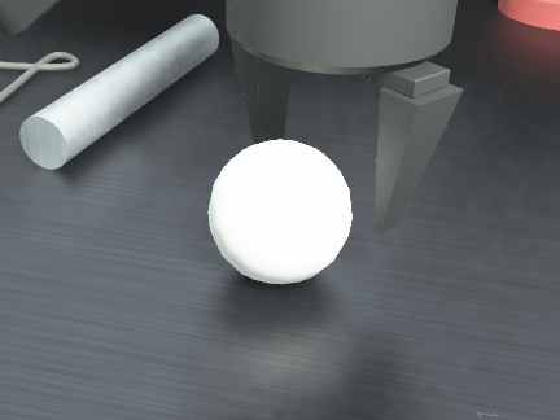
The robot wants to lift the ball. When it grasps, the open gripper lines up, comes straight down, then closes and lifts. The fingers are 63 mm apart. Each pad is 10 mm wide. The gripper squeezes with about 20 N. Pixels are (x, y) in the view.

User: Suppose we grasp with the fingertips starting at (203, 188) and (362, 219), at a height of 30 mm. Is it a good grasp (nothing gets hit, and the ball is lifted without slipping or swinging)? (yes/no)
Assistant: yes
